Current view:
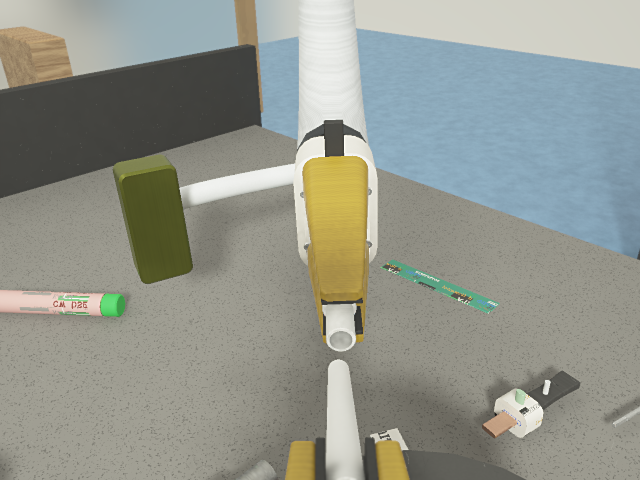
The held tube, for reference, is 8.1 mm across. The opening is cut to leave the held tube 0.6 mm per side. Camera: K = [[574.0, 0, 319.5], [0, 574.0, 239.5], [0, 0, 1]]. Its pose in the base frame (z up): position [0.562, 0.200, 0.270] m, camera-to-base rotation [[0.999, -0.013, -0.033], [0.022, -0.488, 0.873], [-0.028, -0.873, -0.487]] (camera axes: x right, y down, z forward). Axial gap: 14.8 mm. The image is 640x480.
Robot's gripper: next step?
Swing the held tube's back end 29° away from the viewer, pivoting on its tip. Shift the held tube 1.5 mm to the right and 2.8 mm toward the viewer. Then guide it straight in.
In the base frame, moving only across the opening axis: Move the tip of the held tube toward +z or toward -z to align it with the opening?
+z
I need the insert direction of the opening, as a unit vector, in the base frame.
[-0.02, 1.00, -0.02]
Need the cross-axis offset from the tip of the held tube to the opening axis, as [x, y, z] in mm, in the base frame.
[1.5, 0.1, 2.9]
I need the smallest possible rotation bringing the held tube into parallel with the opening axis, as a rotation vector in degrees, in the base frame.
[29, 1, 0]
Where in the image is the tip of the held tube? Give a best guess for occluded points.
(338, 370)
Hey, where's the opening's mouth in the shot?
(341, 340)
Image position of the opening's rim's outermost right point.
(352, 339)
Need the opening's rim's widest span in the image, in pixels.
23 px
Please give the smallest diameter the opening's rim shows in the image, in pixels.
18 px
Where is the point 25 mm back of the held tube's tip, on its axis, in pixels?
(339, 385)
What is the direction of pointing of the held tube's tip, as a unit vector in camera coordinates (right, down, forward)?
[0.02, 0.01, 1.00]
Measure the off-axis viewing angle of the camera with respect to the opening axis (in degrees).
38°
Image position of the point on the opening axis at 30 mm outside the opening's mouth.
(343, 392)
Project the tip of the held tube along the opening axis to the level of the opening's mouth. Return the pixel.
(337, 346)
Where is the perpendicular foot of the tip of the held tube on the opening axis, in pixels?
(342, 364)
